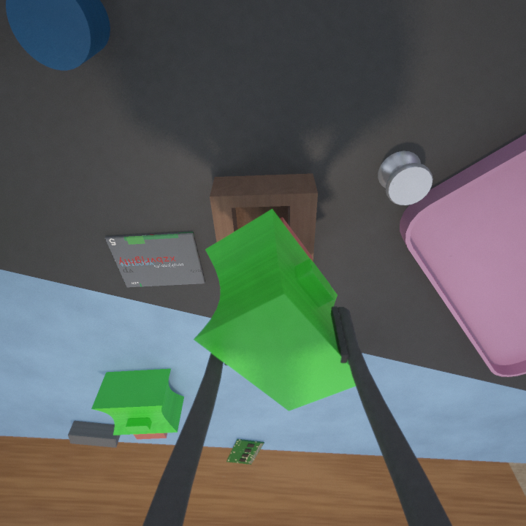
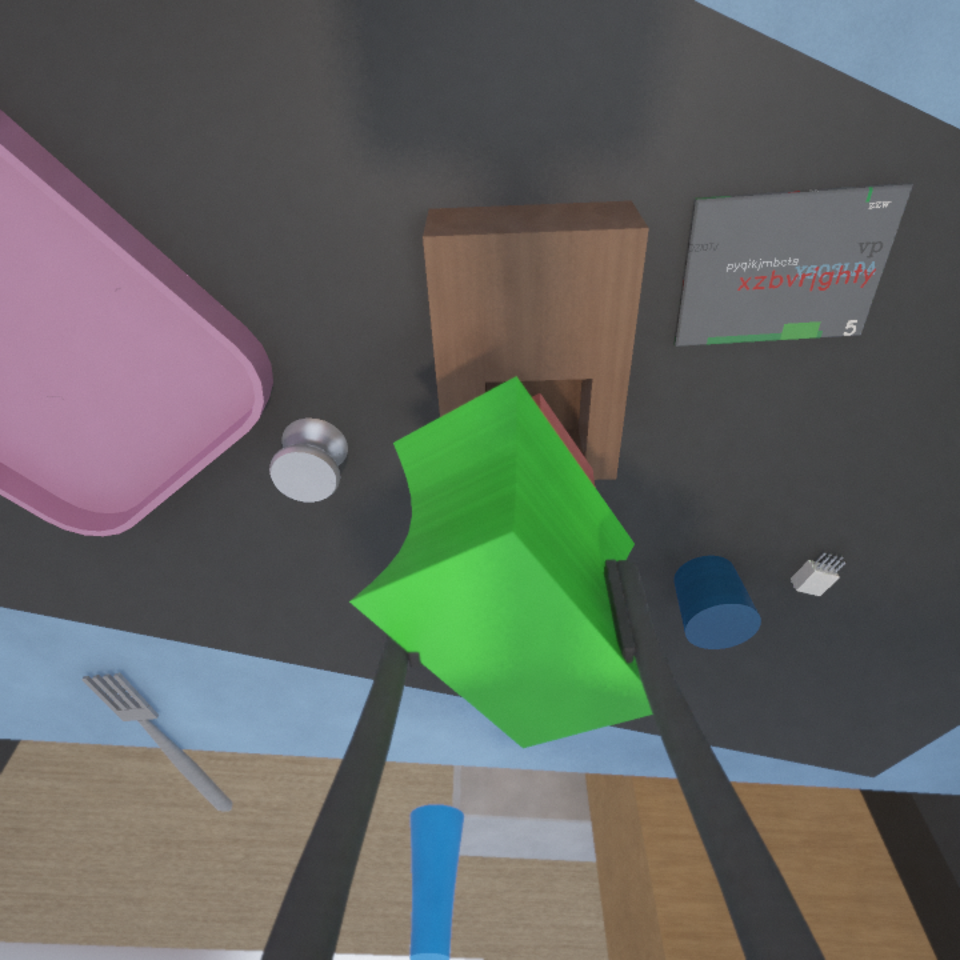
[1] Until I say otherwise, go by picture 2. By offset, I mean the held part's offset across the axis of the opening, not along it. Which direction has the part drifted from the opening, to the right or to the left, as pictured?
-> It has drifted to the left.
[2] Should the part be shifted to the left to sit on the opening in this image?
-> No
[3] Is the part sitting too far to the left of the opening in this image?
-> Yes
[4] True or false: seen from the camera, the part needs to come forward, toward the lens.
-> False
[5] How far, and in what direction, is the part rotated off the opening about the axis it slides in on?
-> 31.5 degrees counterclockwise
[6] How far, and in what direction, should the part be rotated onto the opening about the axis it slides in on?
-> 31.5 degrees clockwise
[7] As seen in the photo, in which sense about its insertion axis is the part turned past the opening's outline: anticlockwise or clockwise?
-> anticlockwise
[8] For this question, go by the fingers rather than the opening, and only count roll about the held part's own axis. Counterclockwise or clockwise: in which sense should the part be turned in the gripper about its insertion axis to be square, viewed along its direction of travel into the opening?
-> Clockwise
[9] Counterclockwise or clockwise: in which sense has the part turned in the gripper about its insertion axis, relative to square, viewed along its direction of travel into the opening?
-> Counterclockwise
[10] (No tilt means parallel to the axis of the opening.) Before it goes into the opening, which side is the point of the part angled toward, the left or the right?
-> It's angled toward the right.
